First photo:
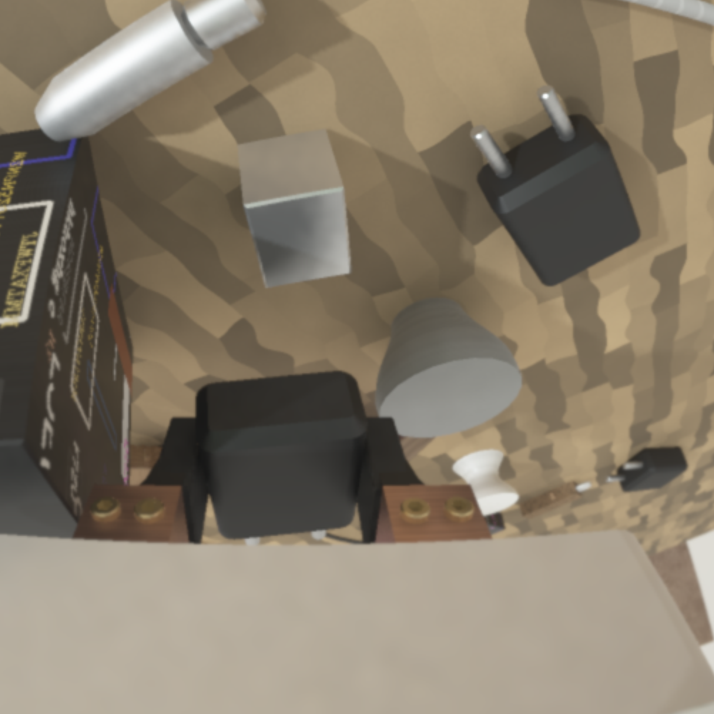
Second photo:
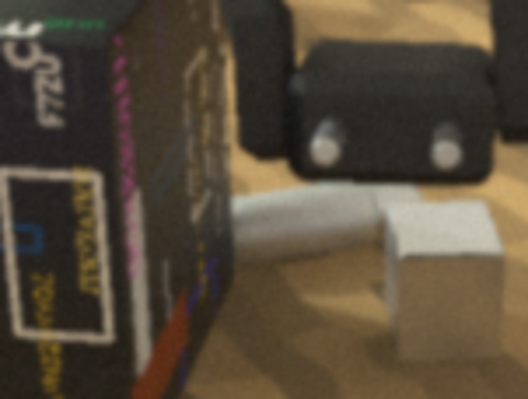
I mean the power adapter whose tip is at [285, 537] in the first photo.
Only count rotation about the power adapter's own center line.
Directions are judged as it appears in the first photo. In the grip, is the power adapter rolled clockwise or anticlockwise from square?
anticlockwise
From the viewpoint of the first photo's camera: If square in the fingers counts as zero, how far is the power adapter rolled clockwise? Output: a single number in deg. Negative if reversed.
-6
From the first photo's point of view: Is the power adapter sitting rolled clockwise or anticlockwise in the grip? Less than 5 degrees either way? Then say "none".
anticlockwise
